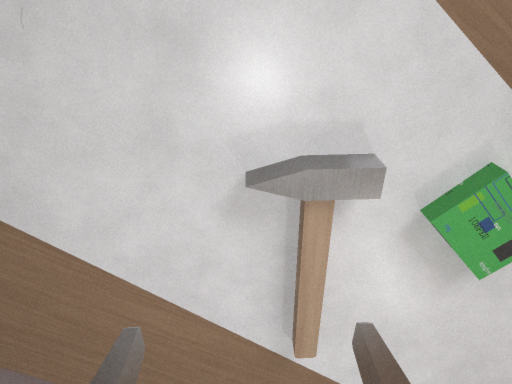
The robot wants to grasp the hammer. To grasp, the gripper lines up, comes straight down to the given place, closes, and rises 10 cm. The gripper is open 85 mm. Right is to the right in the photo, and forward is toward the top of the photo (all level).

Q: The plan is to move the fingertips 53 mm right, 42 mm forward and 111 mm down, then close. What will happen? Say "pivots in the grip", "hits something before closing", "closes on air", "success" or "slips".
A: closes on air
